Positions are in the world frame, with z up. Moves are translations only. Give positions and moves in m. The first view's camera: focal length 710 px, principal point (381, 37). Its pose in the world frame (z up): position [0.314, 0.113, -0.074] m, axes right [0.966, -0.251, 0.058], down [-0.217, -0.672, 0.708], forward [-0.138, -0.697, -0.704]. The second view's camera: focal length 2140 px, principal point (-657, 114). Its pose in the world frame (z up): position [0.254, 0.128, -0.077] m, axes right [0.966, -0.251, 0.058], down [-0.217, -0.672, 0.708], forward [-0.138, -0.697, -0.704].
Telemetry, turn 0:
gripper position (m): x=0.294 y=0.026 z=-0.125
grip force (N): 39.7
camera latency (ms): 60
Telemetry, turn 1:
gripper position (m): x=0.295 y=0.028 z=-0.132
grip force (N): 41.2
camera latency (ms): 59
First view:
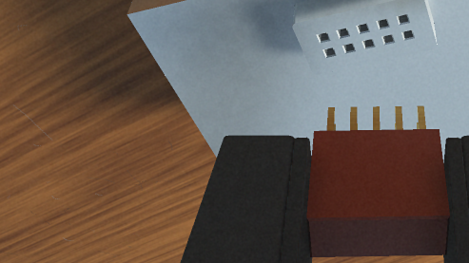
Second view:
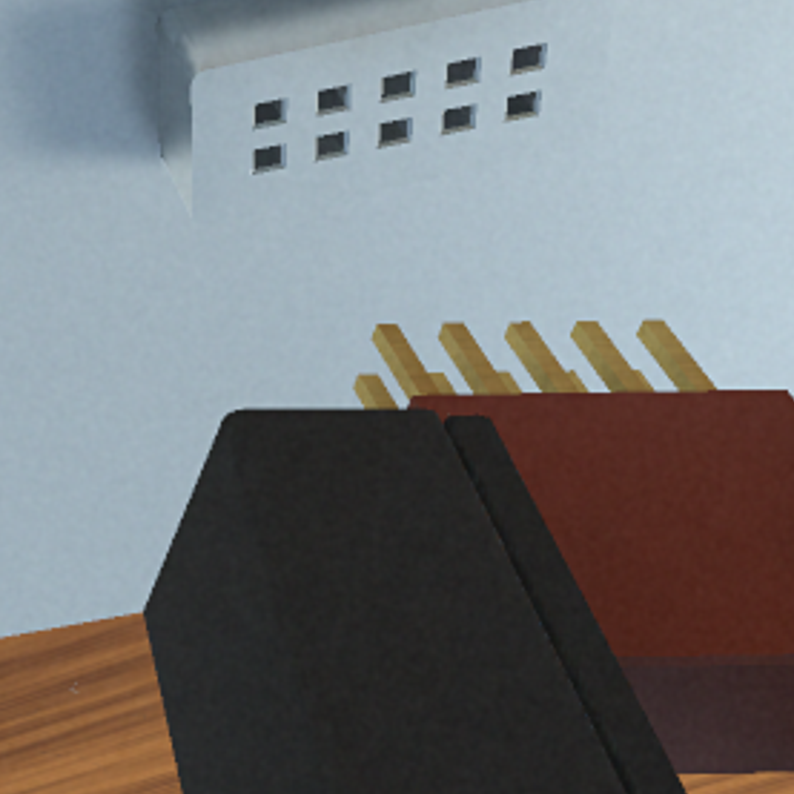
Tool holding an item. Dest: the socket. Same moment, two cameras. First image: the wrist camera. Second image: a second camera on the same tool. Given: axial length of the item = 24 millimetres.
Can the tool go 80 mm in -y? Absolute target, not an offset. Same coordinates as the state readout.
x=0.295 y=-0.052 z=-0.132

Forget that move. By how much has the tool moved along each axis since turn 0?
x=0.001 y=0.002 z=-0.007
